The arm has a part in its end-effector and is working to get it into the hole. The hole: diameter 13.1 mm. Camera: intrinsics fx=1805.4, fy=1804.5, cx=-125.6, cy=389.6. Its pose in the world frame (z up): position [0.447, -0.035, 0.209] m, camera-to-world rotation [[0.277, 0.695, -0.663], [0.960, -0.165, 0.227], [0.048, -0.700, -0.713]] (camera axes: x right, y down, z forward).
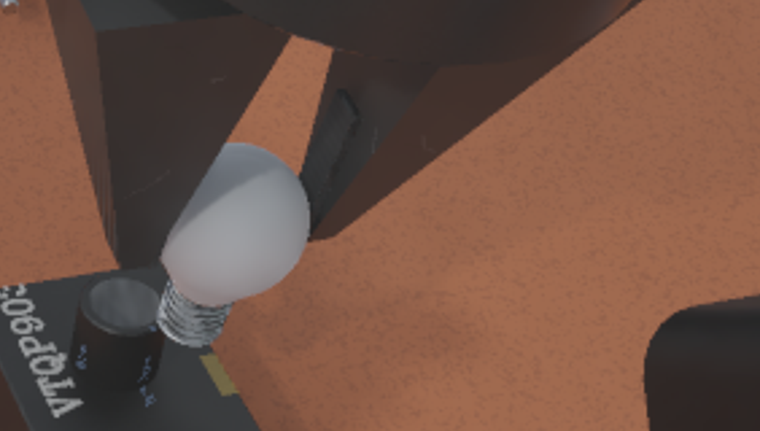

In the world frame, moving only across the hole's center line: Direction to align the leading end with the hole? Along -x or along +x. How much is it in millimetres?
-x, 10.2 mm

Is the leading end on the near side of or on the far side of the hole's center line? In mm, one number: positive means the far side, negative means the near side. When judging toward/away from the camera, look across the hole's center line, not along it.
-4.9

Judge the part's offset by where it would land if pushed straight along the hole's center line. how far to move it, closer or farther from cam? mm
farther, 4.9 mm

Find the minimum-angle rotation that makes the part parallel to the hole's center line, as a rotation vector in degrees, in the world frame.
[1, -9, 0]

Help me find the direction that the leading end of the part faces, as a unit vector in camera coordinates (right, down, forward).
[-0.11, 0.58, 0.80]

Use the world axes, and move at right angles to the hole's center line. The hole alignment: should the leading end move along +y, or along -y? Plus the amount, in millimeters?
-y, 7.5 mm

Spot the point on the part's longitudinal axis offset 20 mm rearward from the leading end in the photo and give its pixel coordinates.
(218, 248)

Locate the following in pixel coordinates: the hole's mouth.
(125, 302)

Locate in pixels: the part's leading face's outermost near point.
(183, 346)

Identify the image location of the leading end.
(188, 322)

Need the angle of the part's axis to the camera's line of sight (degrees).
41°

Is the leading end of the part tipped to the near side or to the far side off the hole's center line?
far side

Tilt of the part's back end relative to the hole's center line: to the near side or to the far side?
near side

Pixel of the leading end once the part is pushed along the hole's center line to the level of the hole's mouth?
(185, 334)

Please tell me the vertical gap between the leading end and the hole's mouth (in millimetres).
2.9 mm

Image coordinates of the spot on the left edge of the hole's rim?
(89, 295)

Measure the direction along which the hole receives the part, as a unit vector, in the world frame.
[0.00, 0.00, -1.00]

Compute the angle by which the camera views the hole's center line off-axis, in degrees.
48°

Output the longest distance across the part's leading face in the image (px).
66 px

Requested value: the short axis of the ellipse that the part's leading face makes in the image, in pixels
49 px

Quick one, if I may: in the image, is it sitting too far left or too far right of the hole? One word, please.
right

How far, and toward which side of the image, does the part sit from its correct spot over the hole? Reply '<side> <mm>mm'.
right 11.7mm

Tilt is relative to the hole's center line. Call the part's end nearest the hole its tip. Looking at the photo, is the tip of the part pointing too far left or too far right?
It's pointing too far left.

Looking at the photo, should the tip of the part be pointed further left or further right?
It should be pointed further right.
